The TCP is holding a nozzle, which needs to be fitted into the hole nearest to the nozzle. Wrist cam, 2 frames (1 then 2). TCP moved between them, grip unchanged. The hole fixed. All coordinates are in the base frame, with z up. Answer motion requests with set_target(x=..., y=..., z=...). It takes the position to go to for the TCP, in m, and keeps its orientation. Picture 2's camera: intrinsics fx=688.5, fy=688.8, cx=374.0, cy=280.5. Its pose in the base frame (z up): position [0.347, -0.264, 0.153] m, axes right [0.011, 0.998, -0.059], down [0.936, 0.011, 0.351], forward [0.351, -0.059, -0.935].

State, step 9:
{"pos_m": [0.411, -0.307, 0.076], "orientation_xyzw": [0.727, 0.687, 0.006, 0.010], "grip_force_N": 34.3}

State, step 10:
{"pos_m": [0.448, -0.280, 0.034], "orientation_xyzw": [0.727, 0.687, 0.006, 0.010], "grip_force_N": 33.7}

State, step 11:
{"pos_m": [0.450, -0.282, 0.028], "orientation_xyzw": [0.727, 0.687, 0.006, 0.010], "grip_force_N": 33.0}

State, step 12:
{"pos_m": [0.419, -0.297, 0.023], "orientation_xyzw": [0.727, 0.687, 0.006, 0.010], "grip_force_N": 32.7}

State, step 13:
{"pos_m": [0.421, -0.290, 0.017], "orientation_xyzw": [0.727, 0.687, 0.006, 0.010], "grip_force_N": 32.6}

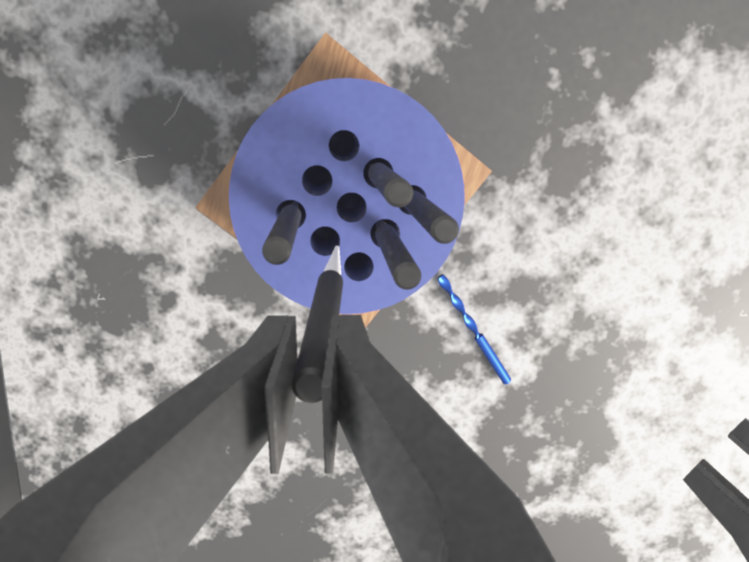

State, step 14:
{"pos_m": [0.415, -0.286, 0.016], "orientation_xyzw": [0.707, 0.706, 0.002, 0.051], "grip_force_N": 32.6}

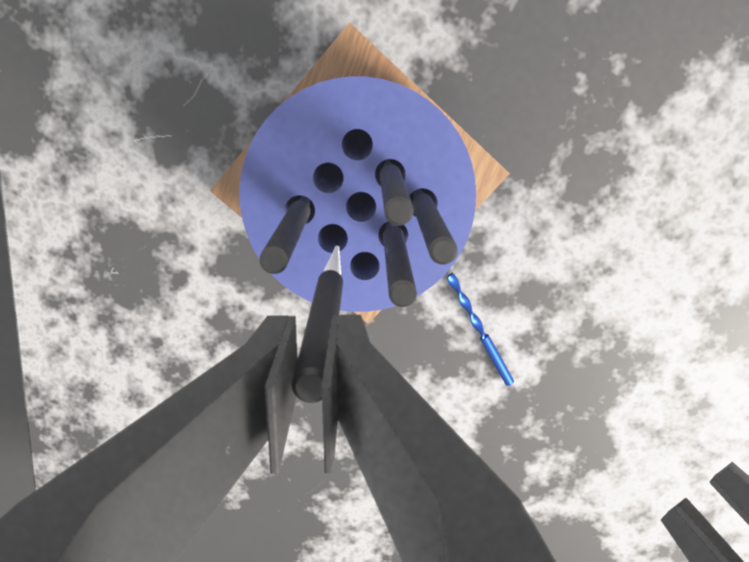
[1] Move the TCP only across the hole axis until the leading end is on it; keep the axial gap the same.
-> set_target(x=0.414, y=-0.288, z=0.016)
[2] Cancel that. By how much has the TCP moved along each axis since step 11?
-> [-0.035, -0.004, -0.012]
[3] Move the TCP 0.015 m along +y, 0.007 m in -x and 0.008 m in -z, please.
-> set_target(x=0.408, y=-0.271, z=0.008)
